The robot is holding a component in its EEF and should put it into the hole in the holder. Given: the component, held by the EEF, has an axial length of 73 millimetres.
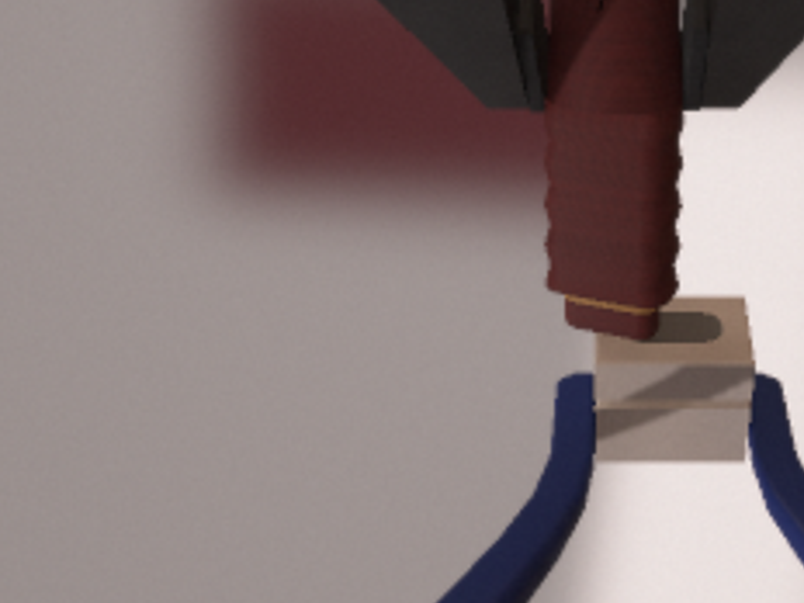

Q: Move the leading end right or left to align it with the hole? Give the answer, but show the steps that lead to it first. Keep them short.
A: Leading end at (611, 325), hole at (672, 327)
Gap along the axis ≈ 1.2 mm
Pushed straight in, it lands at (611, 331)
Its miss has a component of 60.6 px left
Scale that way ≈ 6.61 px/mm
Offset = 60.6 / 6.61 = 9.2 mm
So: right
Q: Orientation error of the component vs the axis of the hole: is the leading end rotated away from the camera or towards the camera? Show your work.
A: Leading end at (611, 325)
30 mm back along its center line: (613, 135)
If it were straight, that would be at (610, 160)
The difference has a component of 31.0 px away from the camera
At about 4.03 px/mm, that's 31.0 / 4.03 = 7.7 mm
Its rear end leans asin(7.7 / 30) = 15° that way, so its leading end points towards the camera
So: towards
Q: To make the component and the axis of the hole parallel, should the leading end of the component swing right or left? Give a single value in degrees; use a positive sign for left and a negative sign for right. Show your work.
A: Leading end at (611, 325)
30 mm back along its center line: (613, 135)
If it were straight, that would be at (610, 160)
The difference has a component of 1.2 px right
At about 7.3 px/mm, that's 1.2 / 7.3 = 0.2 mm
Its rear end leans asin(0.2 / 30) = 0° that way
So: 0
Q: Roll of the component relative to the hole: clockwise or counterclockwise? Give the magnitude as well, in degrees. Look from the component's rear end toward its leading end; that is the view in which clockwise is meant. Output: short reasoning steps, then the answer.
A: Across its leading end, its midline runs from (569, 317) to (655, 333)
Matched to the hole, that would run from (565, 324) to (657, 325)
So it's rolled about 20° clockwise
So: clockwise, 20°
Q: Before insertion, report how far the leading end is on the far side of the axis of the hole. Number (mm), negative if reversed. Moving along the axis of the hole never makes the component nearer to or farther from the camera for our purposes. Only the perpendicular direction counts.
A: -1.1
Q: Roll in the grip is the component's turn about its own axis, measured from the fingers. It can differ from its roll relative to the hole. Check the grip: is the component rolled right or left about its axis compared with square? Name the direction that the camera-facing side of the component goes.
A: left
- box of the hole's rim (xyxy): [623, 312, 722, 342]
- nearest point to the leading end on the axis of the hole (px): (672, 321)
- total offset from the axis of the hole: 9.2 mm
